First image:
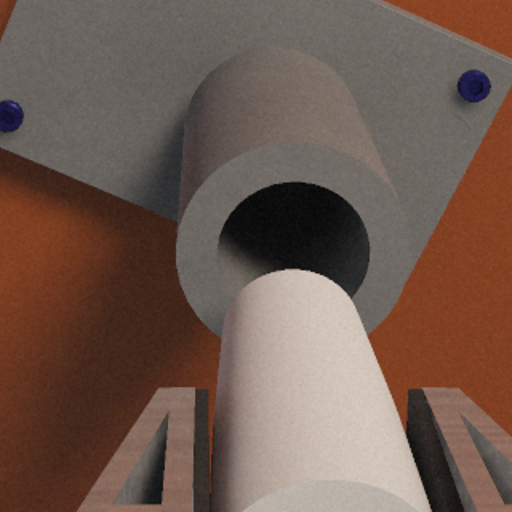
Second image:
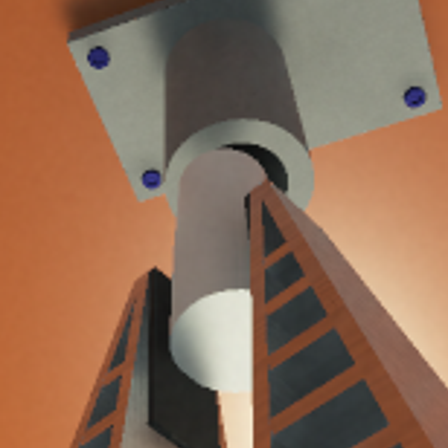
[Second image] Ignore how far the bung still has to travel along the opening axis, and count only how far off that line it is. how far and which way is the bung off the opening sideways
2.9 mm left
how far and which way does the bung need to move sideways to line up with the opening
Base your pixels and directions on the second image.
2.9 mm right
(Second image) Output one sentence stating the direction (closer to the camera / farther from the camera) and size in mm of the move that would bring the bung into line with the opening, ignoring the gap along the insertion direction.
Move it 5.1 mm farther from the camera.
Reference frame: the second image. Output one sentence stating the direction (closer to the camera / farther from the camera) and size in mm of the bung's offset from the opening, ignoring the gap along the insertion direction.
The bung is 5.1 mm closer to the camera.
